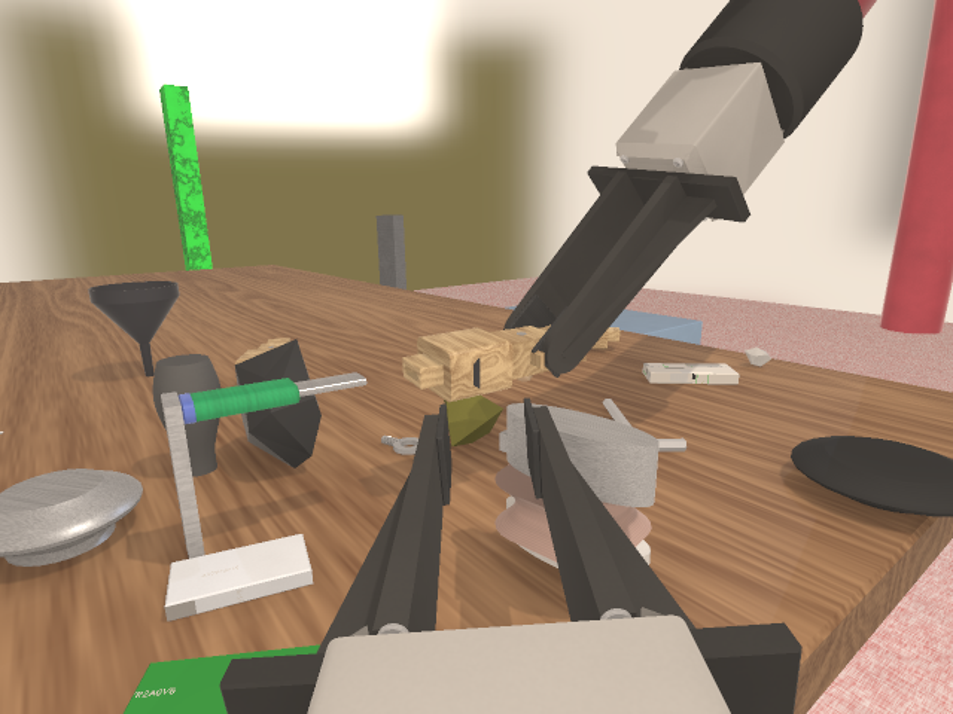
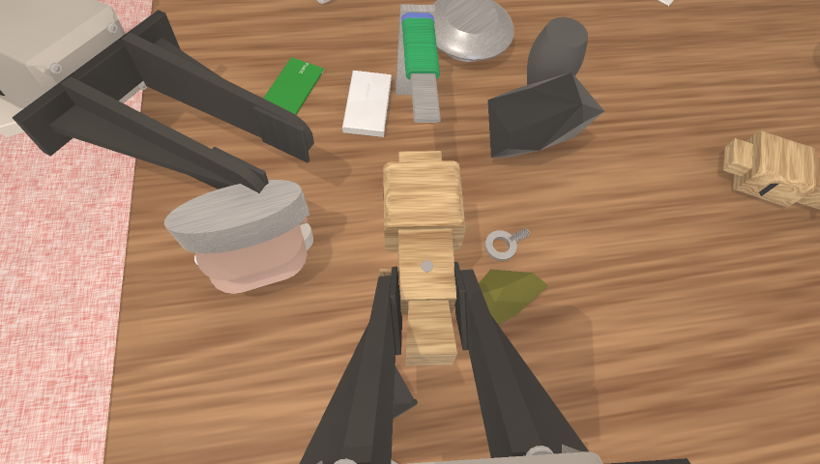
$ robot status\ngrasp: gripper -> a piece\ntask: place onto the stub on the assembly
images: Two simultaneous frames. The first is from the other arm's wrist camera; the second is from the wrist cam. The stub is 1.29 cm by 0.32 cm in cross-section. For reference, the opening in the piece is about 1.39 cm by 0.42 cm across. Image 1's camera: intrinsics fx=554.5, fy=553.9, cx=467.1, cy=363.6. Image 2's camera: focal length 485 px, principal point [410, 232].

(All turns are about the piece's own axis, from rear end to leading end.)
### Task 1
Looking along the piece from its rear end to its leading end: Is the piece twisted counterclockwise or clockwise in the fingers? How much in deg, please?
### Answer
clockwise, 4 degrees
